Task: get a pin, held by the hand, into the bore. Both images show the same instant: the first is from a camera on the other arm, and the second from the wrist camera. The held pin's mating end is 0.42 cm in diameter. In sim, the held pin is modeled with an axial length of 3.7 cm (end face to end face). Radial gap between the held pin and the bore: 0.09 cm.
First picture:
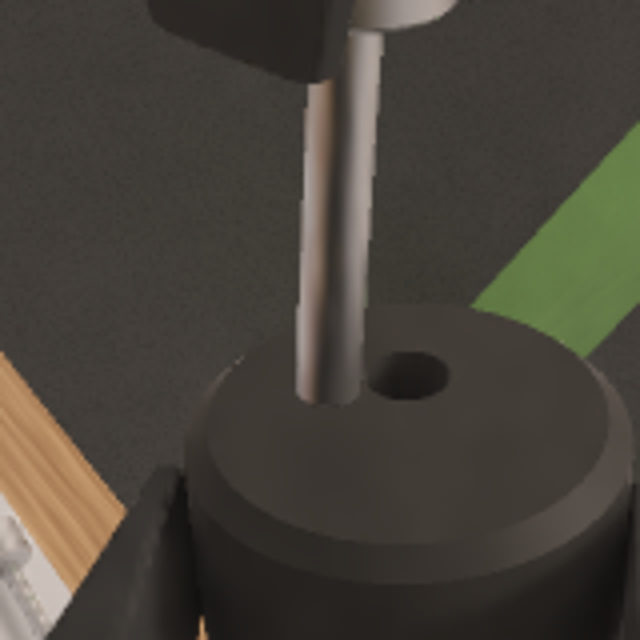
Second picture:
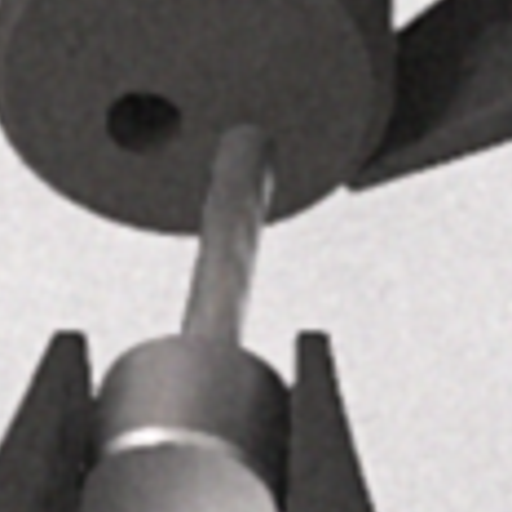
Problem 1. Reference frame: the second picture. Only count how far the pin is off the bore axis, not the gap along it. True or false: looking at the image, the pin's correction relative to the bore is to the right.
False
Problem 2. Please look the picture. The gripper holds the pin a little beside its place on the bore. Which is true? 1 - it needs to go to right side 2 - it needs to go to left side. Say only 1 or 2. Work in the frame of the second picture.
2
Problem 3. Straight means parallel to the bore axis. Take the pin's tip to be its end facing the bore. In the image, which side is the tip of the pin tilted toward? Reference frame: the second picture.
Right
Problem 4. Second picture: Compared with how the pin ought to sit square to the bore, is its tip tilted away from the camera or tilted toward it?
Away from the camera
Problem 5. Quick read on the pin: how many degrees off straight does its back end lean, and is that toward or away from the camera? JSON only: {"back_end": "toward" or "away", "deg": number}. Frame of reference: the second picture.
{"back_end": "toward", "deg": 2}
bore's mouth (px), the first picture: [407, 375]
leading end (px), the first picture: [328, 394]
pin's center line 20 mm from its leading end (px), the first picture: [341, 117]
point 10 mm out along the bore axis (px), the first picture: [405, 251]
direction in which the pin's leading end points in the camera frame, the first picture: [-0.12, 0.77, 0.63]
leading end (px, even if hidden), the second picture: [249, 145]
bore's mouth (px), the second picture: [144, 123]
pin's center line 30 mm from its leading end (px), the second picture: [193, 429]
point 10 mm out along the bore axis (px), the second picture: [132, 209]
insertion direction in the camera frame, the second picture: [-0.03, -0.71, 0.70]
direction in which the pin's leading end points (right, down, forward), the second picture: [0.04, -0.69, 0.73]
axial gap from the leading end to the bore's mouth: 2.8 mm
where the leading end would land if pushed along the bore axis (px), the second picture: [250, 122]
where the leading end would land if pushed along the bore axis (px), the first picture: [330, 429]
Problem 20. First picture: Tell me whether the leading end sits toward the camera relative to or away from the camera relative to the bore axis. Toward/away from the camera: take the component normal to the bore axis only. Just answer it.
toward
